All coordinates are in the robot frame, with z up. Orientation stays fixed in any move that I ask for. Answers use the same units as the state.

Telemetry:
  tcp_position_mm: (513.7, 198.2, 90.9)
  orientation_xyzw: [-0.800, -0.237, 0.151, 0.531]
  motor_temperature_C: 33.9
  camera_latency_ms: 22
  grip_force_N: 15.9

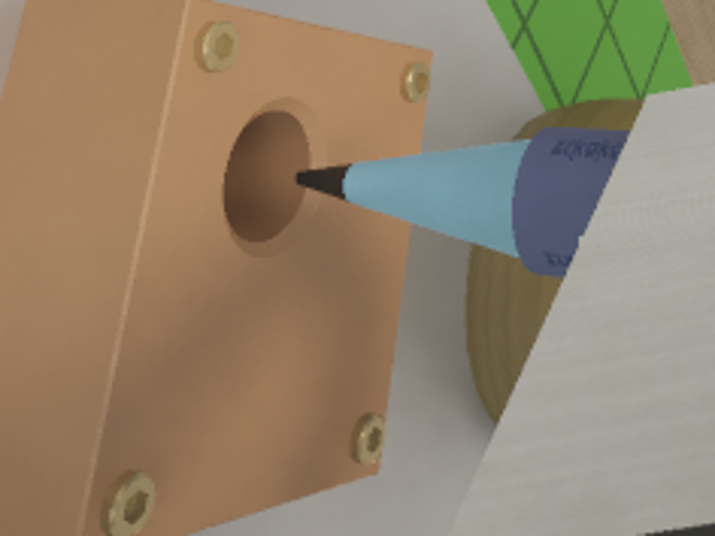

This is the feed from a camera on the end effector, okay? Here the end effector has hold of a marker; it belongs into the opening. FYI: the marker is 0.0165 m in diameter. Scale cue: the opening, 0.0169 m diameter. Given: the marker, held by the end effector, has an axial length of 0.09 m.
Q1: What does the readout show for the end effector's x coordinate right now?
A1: 513.7

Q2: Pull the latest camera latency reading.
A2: 22 ms

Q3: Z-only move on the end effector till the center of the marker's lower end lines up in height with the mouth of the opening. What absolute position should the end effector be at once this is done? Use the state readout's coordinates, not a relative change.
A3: (513.7, 198.2, 87.3)
